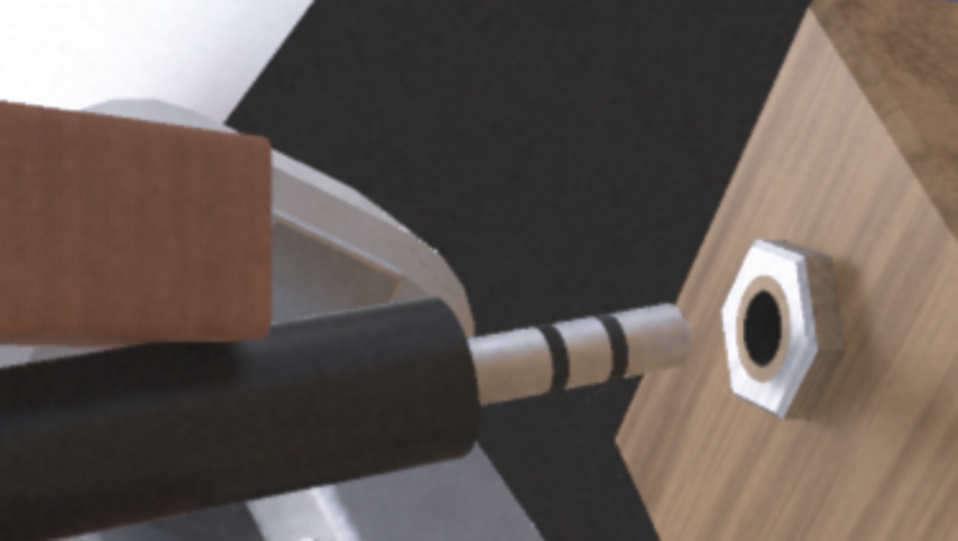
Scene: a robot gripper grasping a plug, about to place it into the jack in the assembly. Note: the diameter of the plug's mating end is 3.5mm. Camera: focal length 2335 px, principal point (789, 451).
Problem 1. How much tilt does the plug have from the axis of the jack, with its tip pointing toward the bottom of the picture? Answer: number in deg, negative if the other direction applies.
-11
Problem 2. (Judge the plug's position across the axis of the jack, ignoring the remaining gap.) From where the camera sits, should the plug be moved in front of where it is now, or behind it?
in front
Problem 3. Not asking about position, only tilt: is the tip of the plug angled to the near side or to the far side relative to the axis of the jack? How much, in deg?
0 degrees
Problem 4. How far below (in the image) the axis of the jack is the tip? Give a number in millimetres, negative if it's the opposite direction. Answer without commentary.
0.4
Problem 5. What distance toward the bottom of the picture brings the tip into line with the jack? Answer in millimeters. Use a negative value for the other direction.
-0.4
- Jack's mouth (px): (763, 328)
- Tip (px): (681, 334)
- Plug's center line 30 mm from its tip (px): (138, 433)
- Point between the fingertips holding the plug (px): (215, 451)
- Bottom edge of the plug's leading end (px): (684, 356)
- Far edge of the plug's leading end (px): (671, 333)
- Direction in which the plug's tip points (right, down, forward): [0.85, -0.19, 0.49]
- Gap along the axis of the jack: 2.8 mm
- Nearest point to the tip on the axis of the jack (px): (717, 327)
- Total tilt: 11 degrees
